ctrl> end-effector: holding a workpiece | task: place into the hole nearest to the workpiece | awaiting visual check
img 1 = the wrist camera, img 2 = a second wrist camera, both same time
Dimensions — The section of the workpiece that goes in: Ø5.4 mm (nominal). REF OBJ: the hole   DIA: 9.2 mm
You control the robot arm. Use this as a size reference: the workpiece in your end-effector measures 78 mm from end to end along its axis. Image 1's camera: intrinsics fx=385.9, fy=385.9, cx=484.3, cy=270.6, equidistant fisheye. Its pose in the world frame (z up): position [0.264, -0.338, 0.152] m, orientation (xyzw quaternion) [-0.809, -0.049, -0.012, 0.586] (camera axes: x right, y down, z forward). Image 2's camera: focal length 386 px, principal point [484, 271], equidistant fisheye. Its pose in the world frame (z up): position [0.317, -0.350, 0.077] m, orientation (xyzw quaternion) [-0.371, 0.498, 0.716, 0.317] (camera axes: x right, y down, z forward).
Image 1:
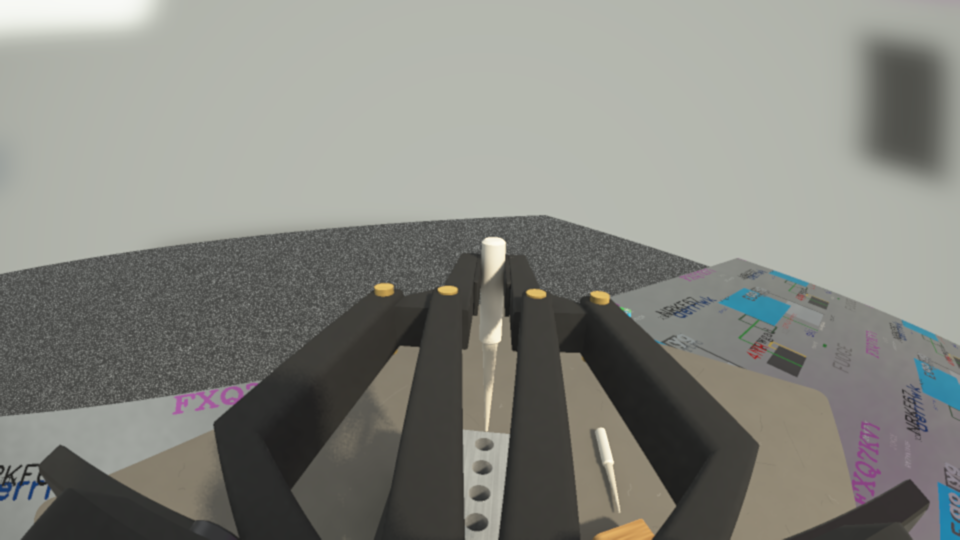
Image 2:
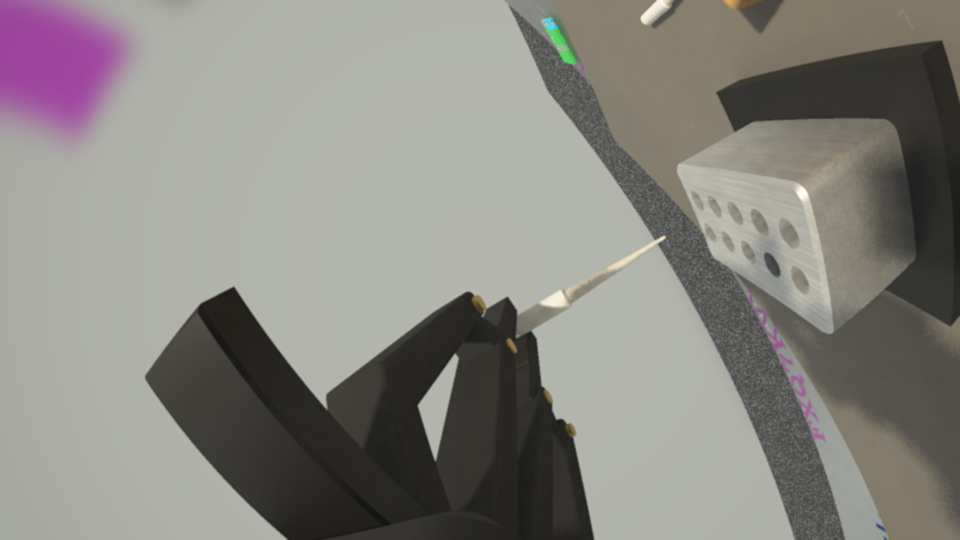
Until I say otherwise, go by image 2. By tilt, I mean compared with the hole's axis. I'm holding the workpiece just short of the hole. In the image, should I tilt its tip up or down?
Down
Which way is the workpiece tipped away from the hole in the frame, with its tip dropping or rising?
rising
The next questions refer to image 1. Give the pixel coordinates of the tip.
[486, 430]
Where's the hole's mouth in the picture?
[482, 467]
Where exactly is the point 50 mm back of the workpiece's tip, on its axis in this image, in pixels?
[490, 320]
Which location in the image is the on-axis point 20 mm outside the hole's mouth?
[485, 435]
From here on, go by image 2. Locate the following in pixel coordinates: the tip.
[665, 236]
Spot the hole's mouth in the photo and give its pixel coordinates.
[714, 206]
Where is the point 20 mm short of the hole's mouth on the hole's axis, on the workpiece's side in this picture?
[672, 231]
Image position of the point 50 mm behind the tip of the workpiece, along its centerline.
[549, 307]
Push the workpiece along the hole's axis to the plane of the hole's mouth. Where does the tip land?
[715, 206]
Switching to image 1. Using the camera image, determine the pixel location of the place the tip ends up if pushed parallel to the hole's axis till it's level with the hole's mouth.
[482, 468]
